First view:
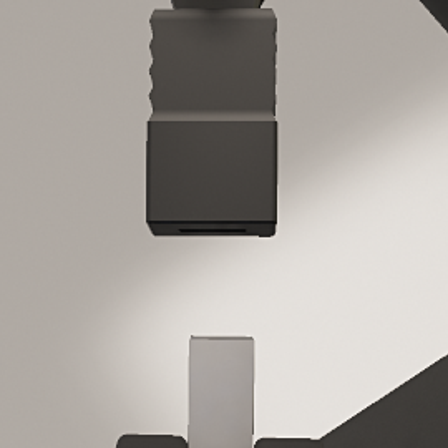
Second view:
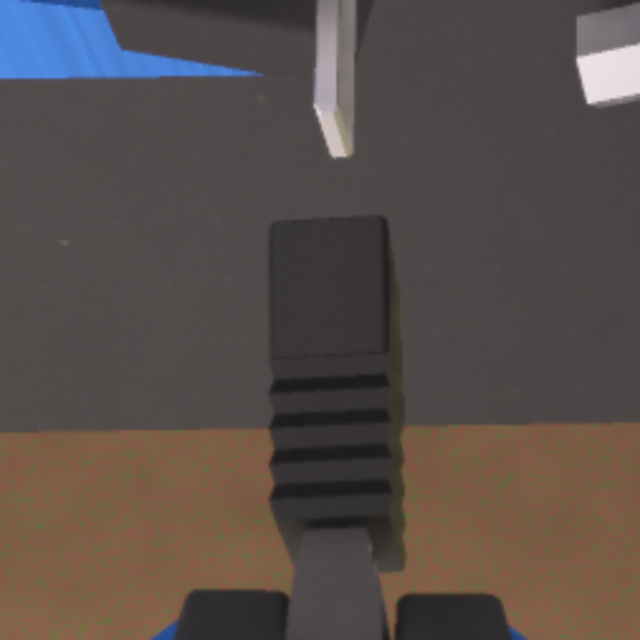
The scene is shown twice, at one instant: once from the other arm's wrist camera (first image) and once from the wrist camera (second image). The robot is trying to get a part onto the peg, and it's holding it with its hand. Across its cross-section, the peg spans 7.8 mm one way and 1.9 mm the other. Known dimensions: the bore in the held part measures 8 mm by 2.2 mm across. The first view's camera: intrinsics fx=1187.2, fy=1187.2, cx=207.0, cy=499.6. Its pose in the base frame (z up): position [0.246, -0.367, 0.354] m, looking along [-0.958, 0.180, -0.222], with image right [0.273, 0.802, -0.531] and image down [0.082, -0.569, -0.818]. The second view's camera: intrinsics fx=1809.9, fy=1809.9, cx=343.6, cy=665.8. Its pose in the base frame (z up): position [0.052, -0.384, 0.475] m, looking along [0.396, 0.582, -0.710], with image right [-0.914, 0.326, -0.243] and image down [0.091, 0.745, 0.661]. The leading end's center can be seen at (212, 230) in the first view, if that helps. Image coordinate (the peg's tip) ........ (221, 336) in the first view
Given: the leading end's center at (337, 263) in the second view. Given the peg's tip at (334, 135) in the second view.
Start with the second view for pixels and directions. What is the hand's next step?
Turn the part 4° counterclockwise, as seen from its rear end. Shift the part 1.4 mm farther from the camera. Then guide it straight on.
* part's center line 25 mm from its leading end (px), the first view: (214, 16)
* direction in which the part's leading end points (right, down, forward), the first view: [-0.01, 1.00, 0.05]
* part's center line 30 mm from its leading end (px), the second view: (342, 616)
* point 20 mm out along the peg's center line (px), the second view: (329, 355)
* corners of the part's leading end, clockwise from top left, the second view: (267, 220), (386, 212), (401, 302), (292, 309)
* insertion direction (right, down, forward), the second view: [0.02, -0.97, 0.26]
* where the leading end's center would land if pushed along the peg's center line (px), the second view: (339, 126)
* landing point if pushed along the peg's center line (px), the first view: (210, 336)
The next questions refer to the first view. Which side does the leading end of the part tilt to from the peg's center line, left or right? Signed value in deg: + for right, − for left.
0
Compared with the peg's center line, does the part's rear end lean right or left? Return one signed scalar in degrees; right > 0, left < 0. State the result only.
0
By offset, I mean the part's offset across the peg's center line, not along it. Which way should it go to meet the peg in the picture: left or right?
Right
